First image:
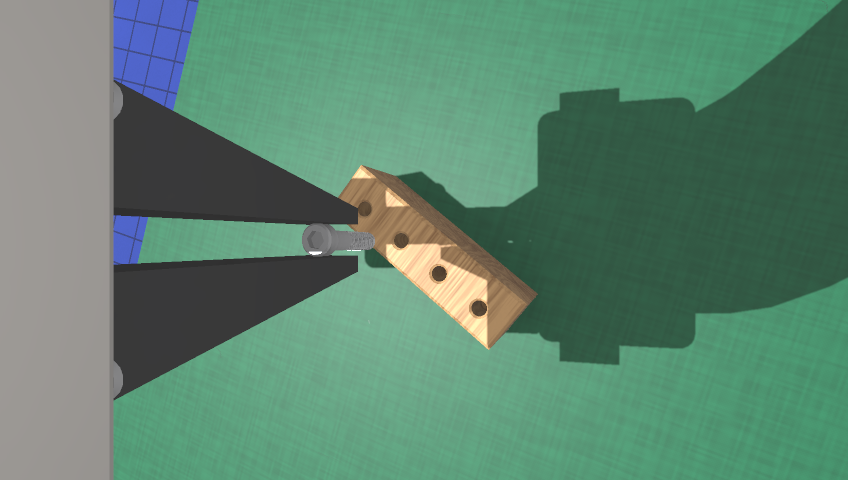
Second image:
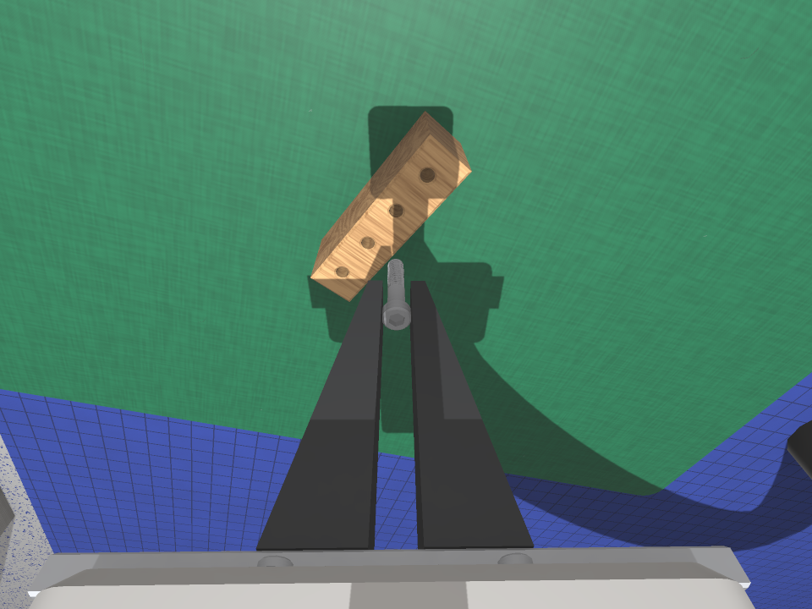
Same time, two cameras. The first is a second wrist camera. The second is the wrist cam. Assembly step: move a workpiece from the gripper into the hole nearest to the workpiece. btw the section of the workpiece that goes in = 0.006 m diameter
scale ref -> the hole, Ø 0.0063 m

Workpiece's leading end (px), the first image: (367, 241)
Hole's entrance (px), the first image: (400, 240)
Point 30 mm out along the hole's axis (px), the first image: (370, 240)
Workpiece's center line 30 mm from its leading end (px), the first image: (320, 240)
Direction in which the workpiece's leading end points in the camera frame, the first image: [0.31, 0.01, 0.95]
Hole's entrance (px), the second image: (396, 211)
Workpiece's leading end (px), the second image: (395, 265)
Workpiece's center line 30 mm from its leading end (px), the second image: (396, 314)
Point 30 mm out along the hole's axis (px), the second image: (396, 245)
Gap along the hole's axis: 39 mm
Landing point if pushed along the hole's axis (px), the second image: (395, 218)
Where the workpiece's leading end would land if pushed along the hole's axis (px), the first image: (408, 241)
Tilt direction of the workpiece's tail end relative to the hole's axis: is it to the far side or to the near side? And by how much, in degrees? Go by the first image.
Far side, 1°
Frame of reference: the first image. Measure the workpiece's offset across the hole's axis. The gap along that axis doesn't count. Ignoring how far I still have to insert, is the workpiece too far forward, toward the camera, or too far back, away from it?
It's too far forward.
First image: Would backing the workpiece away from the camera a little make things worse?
No
